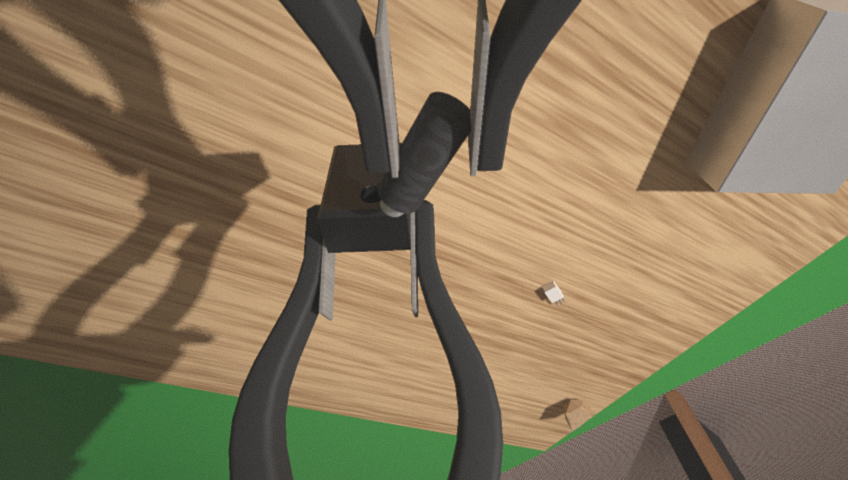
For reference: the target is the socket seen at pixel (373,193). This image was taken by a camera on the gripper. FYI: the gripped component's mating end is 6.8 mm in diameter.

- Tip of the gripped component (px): [391, 208]
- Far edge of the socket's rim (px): [371, 185]
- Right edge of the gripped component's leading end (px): [401, 210]
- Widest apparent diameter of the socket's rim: 26 px
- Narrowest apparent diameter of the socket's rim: 17 px
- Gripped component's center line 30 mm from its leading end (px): [444, 122]
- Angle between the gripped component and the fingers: 29°
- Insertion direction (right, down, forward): [0.05, 0.69, 0.72]
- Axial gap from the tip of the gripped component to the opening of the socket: 4 mm
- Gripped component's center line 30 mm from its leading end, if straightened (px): [376, 107]
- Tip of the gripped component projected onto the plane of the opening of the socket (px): [392, 220]

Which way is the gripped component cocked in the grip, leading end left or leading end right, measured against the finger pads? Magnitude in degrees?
Left, 28°

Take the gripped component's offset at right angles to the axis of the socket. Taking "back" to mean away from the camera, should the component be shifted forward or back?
back

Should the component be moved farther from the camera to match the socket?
Yes

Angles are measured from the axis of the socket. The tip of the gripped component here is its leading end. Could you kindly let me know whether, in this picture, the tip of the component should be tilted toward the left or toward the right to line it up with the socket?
The tip should be tilted toward the right.

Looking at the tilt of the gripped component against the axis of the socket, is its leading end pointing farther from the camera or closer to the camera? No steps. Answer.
Farther

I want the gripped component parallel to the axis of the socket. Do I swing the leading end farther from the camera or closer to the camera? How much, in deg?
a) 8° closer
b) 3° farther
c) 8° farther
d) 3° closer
a
